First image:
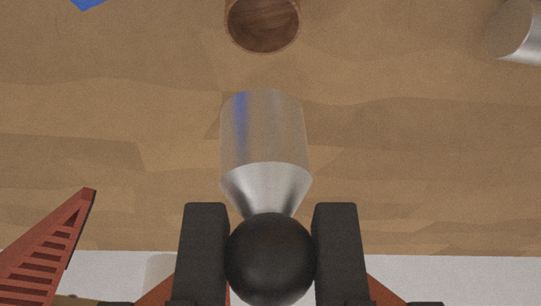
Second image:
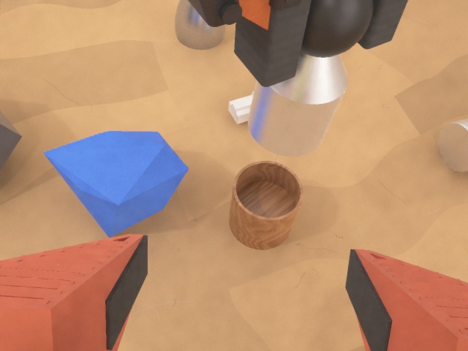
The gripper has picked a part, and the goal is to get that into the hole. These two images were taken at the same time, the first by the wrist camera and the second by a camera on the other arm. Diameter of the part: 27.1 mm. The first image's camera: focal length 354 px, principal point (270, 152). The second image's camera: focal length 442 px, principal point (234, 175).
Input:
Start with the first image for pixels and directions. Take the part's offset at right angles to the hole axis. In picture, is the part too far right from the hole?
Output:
No
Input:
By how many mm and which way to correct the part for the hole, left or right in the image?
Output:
1.0 mm right
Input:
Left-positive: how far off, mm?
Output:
1.0 mm
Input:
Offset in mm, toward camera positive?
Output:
-1.8 mm
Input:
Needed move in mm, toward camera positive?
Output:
1.8 mm
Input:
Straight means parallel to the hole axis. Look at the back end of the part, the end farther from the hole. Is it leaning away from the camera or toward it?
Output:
Away
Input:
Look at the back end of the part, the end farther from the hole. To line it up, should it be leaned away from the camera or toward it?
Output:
Toward it
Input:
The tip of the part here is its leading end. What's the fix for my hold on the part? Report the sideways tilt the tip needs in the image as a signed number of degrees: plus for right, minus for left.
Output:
2°
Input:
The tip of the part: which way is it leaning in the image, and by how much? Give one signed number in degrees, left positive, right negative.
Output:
2°
